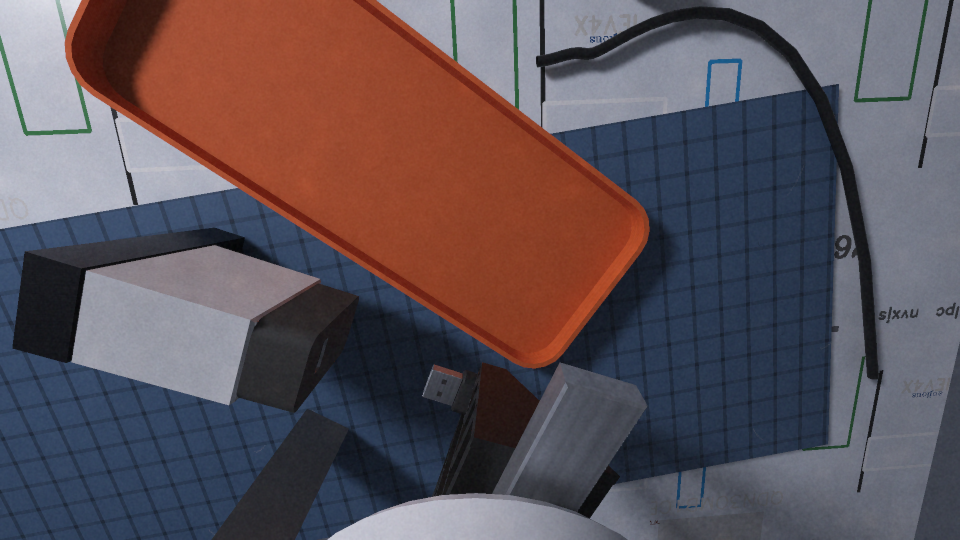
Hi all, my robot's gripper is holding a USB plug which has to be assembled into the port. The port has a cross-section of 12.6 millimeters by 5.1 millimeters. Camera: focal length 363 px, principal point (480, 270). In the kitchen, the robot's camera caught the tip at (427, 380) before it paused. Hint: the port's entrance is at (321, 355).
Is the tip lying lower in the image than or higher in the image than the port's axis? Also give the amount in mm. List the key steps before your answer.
Tip at (427, 380), port at (321, 355)
Gap along the axis ≈ 39.1 mm
Pushed straight in, it lands at (326, 350)
Its miss has a component of 6.9 px up in the image
Scale that way ≈ 2.94 px/mm
Offset = 6.9 / 2.94 = 2.3 mm
Answer: Higher, 2.3 mm
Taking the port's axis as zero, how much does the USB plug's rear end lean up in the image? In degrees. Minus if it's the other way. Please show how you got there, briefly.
Tip at (427, 380)
10 mm back along its center line: (452, 388)
If it were straight, that would be at (452, 387)
The difference has a component of 0.4 px down in the image
At about 2.75 px/mm, that's 0.4 / 2.75 = 0.1 mm
Its rear end leans asin(0.1 / 10) = 1° that way, so its tip points up in the image
Answer: -1
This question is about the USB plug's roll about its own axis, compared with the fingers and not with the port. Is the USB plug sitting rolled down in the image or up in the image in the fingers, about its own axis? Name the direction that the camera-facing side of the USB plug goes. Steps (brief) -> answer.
Across its tip, its midline runs from (422, 393) to (433, 366)
Square in the fingers, that would run from (423, 392) to (432, 368)
So it's rolled about 11° up in the image
Answer: Up
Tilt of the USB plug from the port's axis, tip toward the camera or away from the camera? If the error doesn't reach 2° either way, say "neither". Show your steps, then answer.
If it were straight, the USB plug would be seen about 94° from end-on
It's seen about 94° from end-on
Its rear end leans 94 - 94 = 0°
Answer: neither
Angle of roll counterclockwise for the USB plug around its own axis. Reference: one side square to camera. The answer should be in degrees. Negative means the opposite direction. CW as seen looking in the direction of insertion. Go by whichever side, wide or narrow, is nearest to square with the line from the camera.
29
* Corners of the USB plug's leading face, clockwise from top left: (433, 363), (432, 369), (422, 397), (423, 390)
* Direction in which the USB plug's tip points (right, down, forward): [-0.94, -0.33, -0.12]
